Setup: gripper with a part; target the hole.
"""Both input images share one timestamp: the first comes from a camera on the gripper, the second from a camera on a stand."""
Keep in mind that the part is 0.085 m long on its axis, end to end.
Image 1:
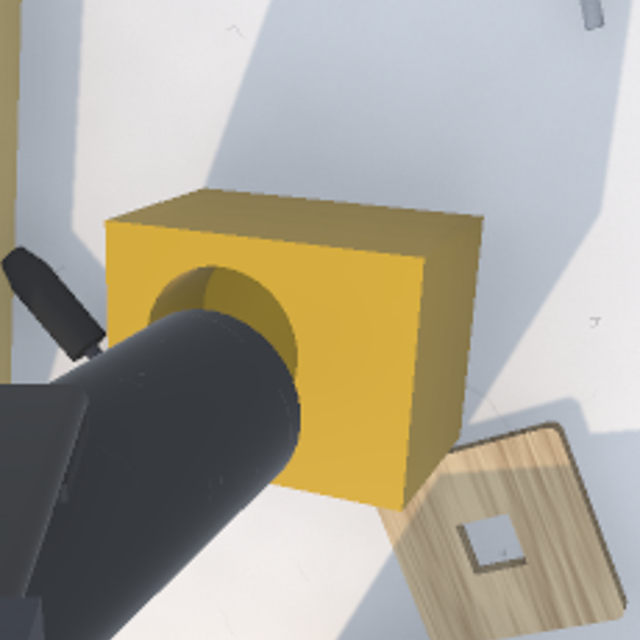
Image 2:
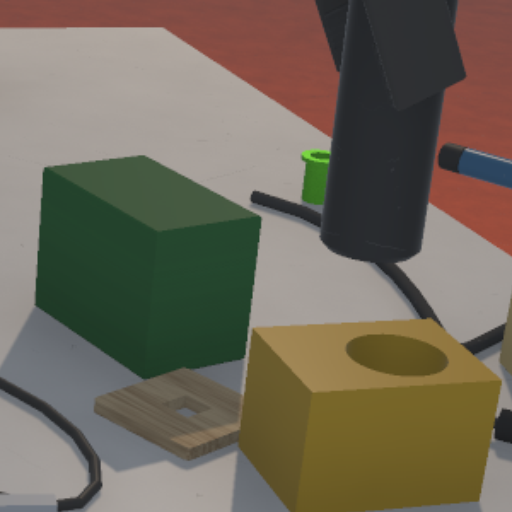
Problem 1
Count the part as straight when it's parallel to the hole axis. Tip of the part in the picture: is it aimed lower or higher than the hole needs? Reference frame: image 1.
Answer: higher
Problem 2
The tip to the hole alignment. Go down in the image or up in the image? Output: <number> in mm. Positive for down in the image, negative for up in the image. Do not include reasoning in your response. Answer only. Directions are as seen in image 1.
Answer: 4.8
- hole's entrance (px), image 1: (220, 349)
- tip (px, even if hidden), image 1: (216, 399)
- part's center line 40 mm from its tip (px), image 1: (72, 508)
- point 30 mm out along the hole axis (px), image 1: (141, 397)
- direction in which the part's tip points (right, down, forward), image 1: [0.44, -0.37, 0.81]
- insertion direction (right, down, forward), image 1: [0.44, -0.34, 0.83]
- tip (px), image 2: (369, 248)
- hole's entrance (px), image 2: (396, 354)
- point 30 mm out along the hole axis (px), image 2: (411, 264)
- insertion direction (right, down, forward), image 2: [-0.10, 0.90, 0.43]
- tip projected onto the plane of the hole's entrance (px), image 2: (352, 364)
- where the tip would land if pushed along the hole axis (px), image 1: (307, 336)
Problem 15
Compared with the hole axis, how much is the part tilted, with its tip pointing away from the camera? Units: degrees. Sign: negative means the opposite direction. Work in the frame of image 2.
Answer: -2
